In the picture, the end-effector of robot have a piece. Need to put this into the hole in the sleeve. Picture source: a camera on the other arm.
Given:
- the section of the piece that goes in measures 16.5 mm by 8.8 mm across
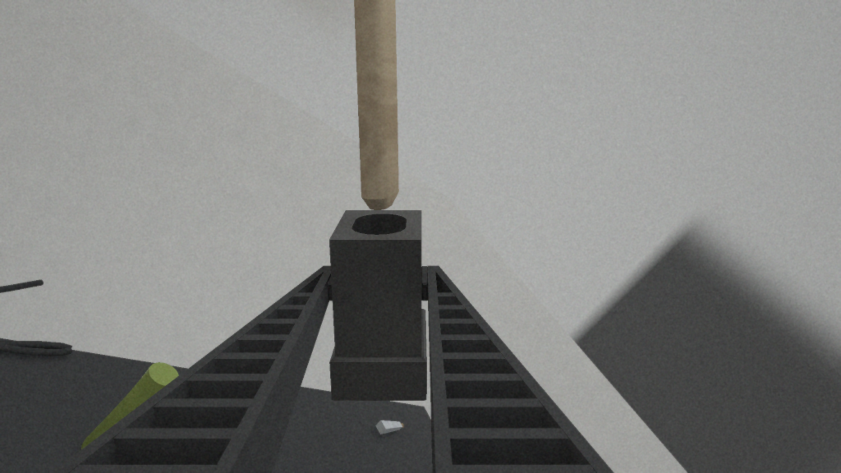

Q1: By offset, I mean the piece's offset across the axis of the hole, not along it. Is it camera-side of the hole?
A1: No.
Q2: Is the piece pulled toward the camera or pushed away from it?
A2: pushed
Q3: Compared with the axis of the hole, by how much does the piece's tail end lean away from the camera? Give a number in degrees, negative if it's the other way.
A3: +1
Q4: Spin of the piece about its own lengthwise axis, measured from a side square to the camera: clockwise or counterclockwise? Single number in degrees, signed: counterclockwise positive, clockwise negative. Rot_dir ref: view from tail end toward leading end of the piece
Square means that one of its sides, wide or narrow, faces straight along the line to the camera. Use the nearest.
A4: -21
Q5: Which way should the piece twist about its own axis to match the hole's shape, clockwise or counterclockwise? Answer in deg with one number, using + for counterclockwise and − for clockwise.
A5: +17
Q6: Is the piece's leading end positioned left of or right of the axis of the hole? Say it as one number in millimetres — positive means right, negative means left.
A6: +0.4
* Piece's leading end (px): (380, 206)
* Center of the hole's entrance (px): (379, 223)
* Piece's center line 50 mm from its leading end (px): (376, 35)
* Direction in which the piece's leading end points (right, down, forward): [0.01, 0.96, 0.27]
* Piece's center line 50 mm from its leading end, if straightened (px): (377, 34)
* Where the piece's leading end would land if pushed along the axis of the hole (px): (381, 219)
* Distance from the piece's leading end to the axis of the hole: 4.7 mm
